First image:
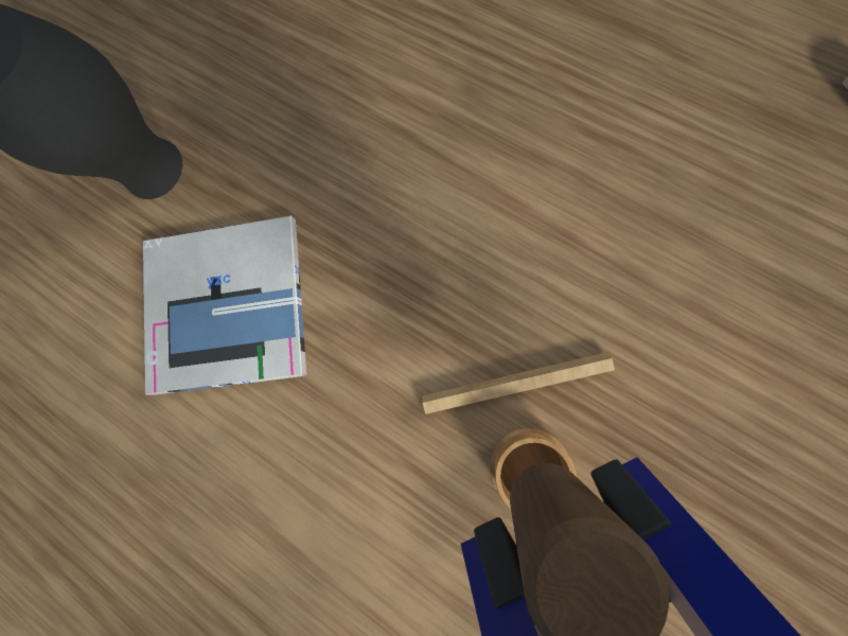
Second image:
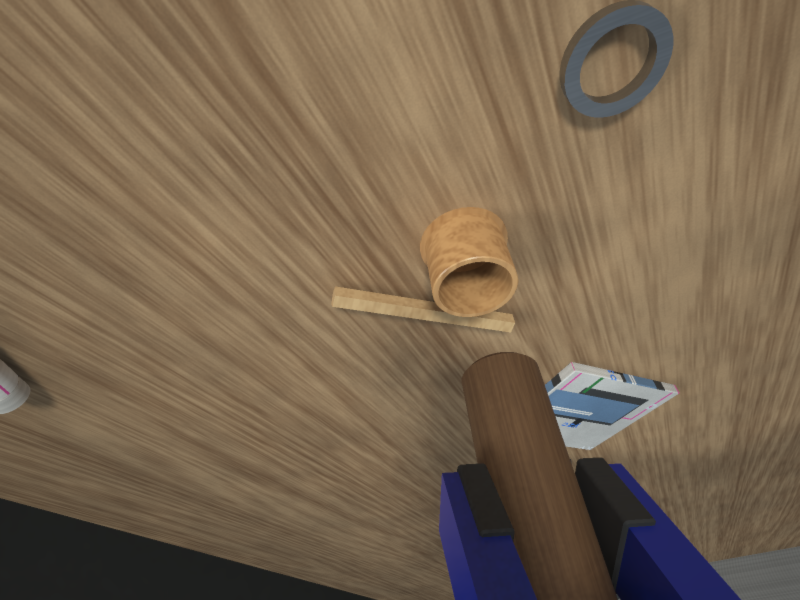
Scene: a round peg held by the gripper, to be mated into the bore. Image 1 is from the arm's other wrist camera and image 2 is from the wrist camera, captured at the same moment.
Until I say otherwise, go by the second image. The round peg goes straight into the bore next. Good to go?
Yes. It's lined up and straight, so guide it straight in.
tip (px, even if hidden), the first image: (547, 500)
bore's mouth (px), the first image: (535, 478)
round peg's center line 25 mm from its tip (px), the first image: (557, 519)
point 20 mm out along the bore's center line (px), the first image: (540, 487)
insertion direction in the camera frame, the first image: [0.14, 0.15, 0.98]
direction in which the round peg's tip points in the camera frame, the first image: [0.14, 0.15, 0.98]
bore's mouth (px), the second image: (475, 289)
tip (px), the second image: (498, 371)
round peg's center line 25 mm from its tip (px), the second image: (517, 443)
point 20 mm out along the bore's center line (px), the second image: (486, 329)
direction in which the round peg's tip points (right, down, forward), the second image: [-0.08, -0.74, 0.67]
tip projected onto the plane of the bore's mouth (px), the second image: (476, 287)
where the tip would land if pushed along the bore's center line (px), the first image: (537, 481)
